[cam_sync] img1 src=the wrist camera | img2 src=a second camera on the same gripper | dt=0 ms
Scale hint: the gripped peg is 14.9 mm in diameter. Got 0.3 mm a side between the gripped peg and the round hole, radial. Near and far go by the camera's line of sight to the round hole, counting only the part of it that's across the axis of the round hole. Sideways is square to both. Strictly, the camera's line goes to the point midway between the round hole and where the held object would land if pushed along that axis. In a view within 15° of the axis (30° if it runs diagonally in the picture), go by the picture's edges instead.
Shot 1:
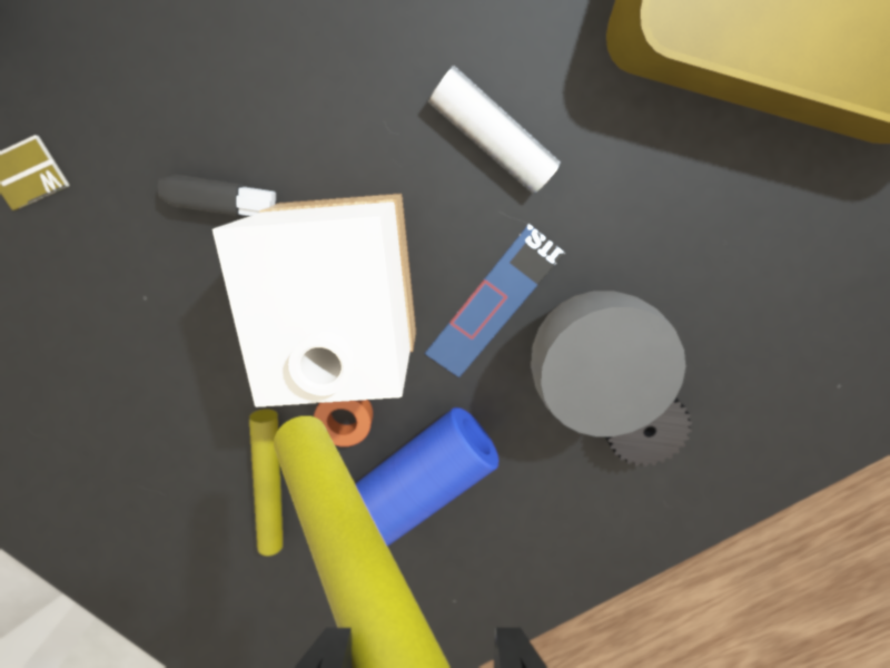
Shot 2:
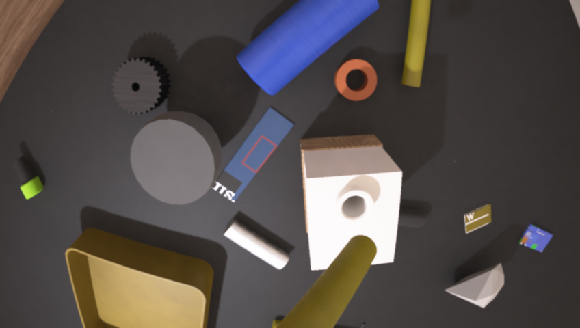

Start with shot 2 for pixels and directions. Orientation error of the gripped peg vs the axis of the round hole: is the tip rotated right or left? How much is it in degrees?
24° right
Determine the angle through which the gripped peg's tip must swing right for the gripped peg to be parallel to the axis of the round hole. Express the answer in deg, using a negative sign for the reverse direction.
-24
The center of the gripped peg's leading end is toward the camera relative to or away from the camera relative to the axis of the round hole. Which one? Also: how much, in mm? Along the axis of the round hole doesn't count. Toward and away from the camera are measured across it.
3.7 mm toward
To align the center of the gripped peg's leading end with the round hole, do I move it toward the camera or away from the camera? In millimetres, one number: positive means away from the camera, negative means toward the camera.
+3.7
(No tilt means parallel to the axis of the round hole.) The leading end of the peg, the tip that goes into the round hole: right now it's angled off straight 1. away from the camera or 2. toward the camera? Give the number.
1
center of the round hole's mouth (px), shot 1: (320, 367)
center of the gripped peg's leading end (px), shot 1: (300, 438)
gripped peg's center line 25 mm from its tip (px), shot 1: (325, 496)
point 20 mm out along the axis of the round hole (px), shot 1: (305, 392)
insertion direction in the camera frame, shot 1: [0.00, -0.36, 0.93]
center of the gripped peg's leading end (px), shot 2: (362, 248)
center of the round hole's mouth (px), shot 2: (355, 207)
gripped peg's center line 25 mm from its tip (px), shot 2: (343, 275)
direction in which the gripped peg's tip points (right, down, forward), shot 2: [0.48, -0.21, 0.85]
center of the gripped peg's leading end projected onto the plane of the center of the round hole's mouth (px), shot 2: (347, 204)
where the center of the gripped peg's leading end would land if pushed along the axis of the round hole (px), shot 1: (333, 372)
